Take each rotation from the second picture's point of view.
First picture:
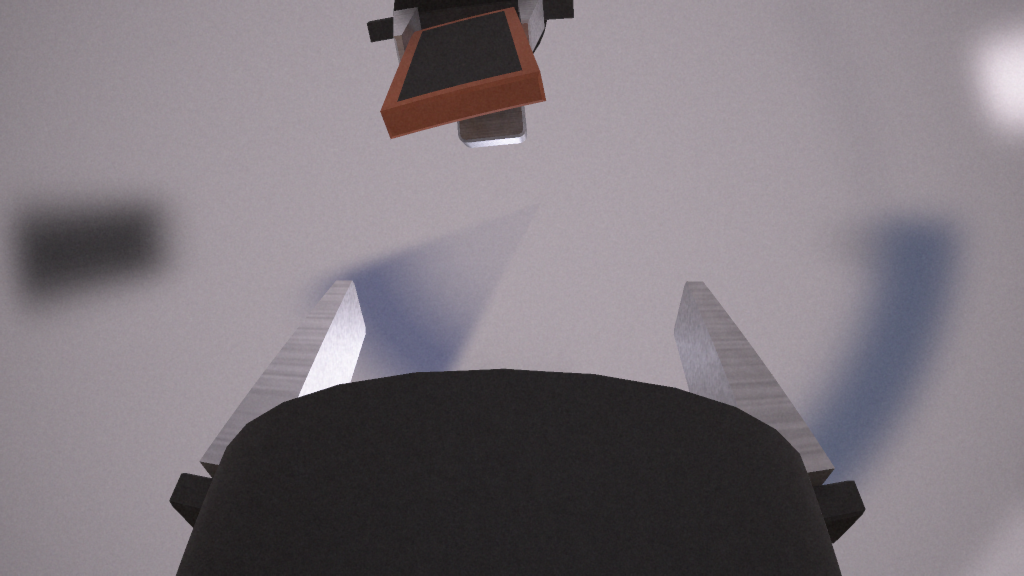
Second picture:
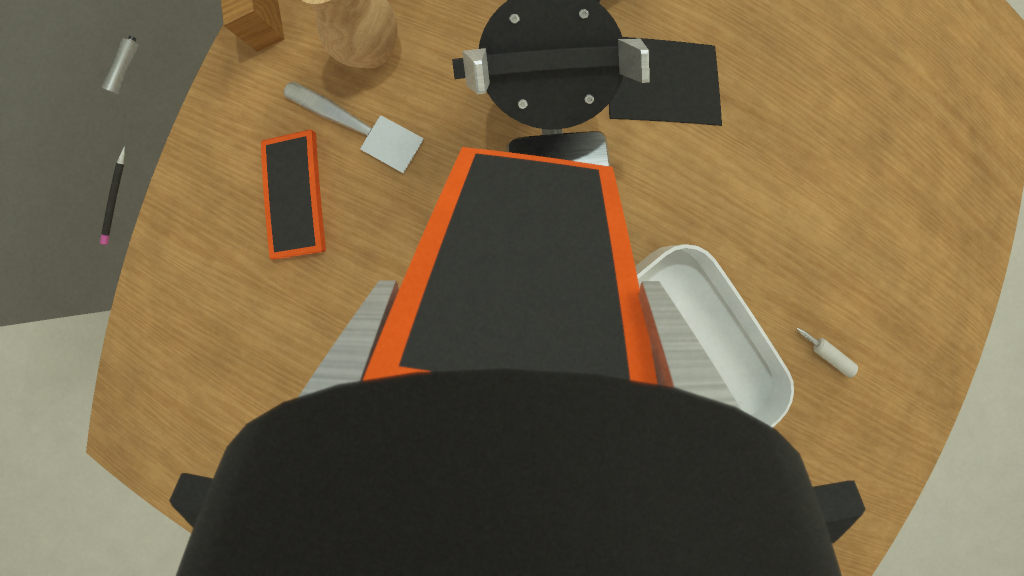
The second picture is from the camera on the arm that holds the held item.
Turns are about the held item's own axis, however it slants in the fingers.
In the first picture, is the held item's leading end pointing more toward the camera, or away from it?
toward
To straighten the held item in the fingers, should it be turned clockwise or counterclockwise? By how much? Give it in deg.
counterclockwise, 7 deg
